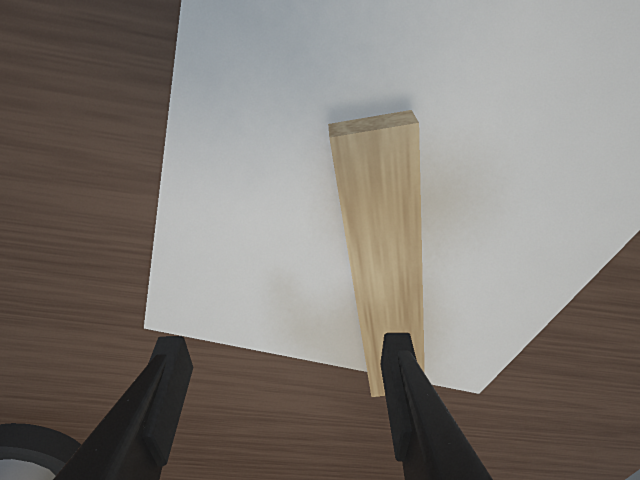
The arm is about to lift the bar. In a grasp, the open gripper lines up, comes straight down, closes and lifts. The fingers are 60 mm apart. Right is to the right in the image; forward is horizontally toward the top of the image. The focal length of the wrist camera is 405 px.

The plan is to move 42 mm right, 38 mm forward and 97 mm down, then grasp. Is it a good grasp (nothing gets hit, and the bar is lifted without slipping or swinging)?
Yes.

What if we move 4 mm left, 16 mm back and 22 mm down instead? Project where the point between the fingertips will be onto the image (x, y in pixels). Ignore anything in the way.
(281, 329)

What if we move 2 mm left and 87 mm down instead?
(291, 203)

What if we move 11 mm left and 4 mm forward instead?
(249, 342)

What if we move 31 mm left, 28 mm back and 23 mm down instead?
(213, 349)
